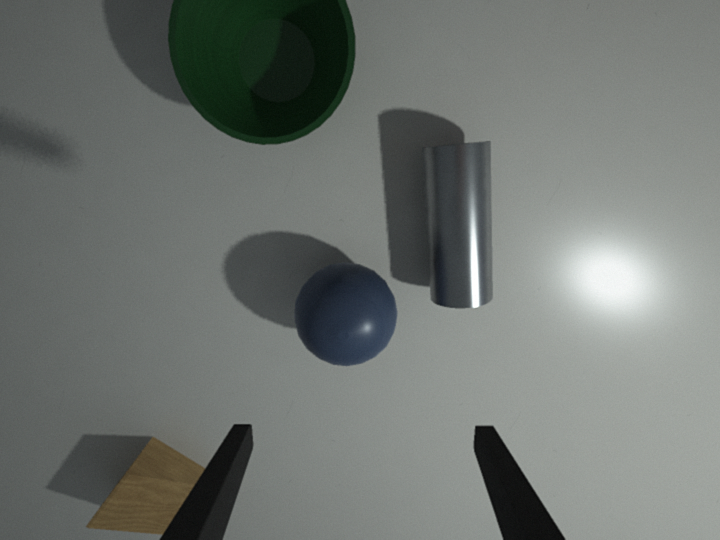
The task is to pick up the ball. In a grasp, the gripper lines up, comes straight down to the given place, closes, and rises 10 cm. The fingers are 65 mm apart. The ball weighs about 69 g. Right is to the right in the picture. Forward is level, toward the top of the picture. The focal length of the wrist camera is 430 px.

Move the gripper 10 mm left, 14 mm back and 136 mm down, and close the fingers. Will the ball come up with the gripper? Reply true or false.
true

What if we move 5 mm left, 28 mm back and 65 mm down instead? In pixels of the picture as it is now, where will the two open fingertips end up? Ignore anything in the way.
(282, 395) and (424, 395)

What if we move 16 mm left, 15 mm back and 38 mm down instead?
(239, 405) and (406, 406)
